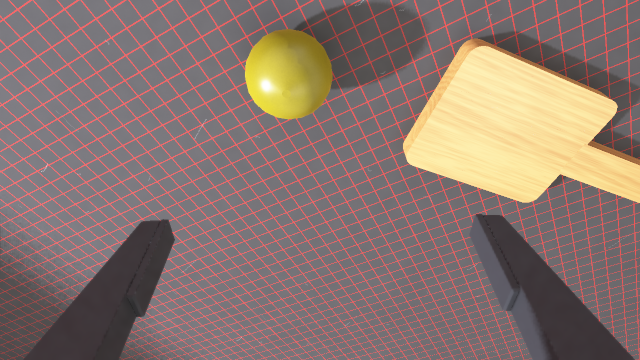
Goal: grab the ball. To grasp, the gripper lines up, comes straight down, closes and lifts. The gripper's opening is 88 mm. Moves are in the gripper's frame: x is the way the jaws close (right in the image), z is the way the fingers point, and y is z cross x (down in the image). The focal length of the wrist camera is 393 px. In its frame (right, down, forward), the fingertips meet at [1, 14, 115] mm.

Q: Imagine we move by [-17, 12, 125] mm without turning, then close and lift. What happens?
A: It's held firmly, and lifts cleanly.

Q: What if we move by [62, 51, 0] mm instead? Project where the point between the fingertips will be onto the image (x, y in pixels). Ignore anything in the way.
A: [489, 325]

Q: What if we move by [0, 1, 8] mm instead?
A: [321, 211]

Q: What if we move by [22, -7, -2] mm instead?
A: [400, 210]

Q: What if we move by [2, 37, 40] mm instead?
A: [325, 224]
